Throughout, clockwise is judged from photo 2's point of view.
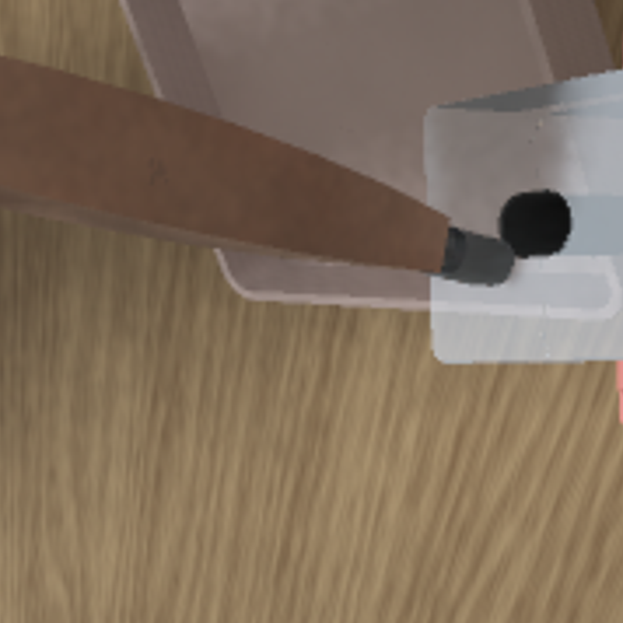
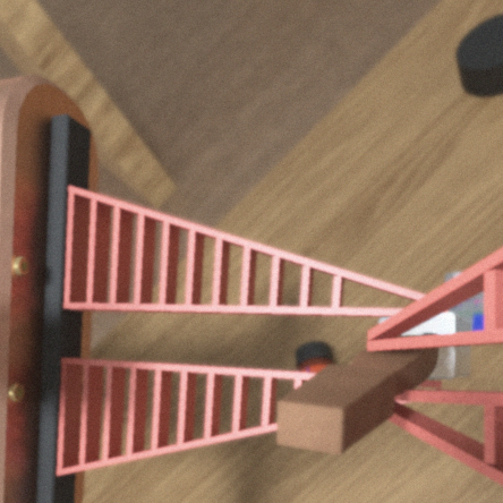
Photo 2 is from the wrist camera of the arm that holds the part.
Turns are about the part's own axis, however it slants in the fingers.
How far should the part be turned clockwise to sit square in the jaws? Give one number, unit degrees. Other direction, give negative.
-6
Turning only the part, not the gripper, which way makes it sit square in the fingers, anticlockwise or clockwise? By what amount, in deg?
Anticlockwise, 6°
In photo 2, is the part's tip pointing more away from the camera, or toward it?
Away
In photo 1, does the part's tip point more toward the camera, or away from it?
Away
